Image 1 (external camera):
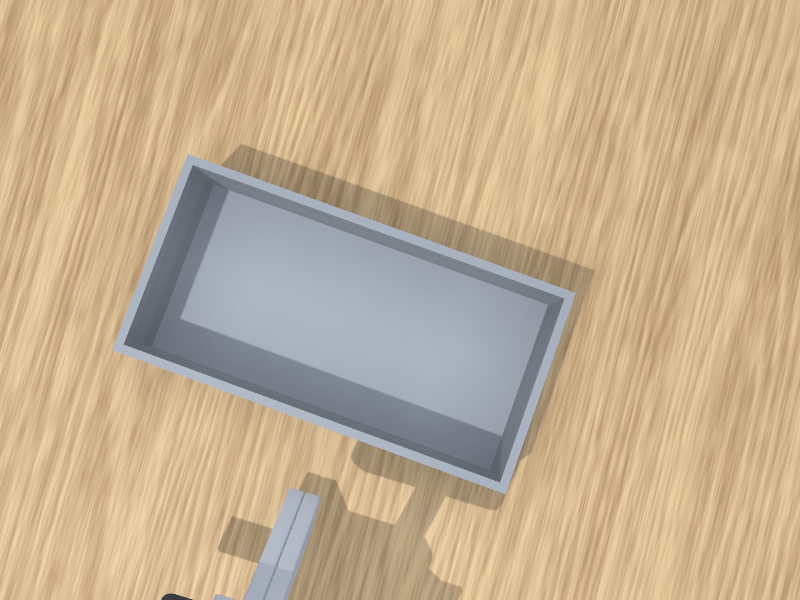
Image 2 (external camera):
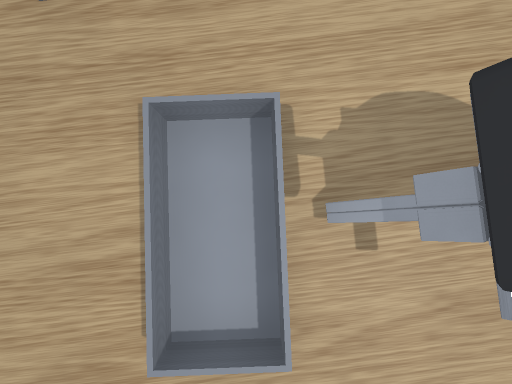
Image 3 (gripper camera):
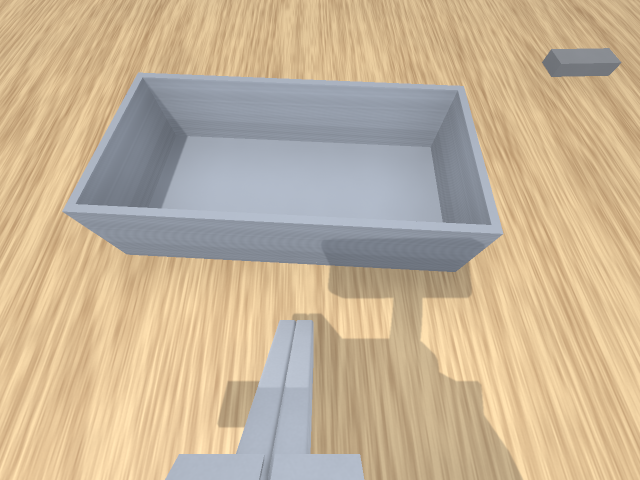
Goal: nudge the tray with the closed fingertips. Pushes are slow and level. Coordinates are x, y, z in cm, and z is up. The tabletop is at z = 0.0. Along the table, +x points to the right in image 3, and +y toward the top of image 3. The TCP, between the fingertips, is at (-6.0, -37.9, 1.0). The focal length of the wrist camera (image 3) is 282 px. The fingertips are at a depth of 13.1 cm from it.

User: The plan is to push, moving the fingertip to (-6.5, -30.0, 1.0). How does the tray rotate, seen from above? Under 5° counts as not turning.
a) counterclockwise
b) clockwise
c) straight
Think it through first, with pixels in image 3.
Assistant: The push goes from (296, 342) to (292, 200).
In image 3, it goes mostly up.
The center of mass is at (295, 178). Projected to the push's height, it's at (295, 184).
The push's line passes through the center of mass.
Pushing up, through the center of mass, slides it with almost no turn.
Answer: c

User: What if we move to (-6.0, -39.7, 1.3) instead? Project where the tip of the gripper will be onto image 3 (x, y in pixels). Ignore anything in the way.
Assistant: (294, 386)
